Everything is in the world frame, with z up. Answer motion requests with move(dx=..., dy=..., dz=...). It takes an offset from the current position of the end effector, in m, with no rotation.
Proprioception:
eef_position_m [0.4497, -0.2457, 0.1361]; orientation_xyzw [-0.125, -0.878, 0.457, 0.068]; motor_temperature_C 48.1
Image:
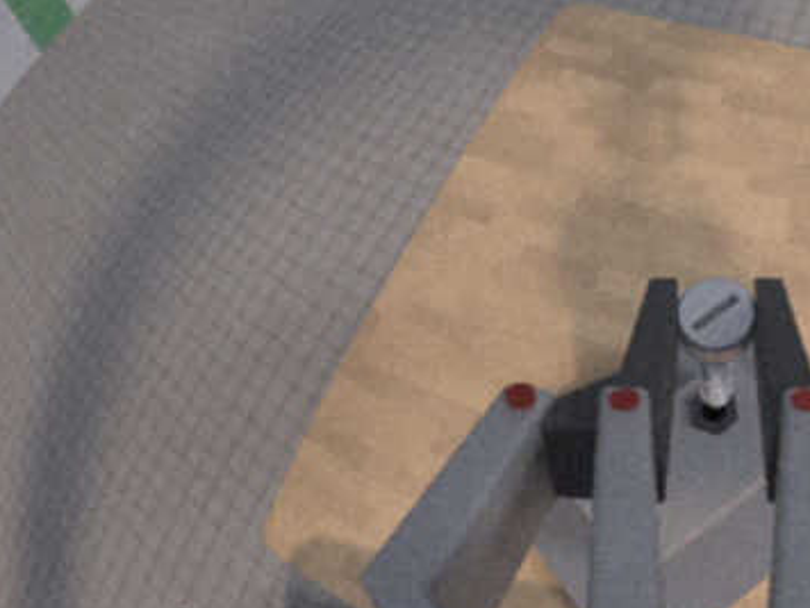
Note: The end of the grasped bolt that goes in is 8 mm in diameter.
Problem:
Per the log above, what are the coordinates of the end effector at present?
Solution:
[0.4497, -0.2457, 0.1361]

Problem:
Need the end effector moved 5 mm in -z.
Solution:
move(dx=0.0000, dy=0.0000, dz=-0.0050)
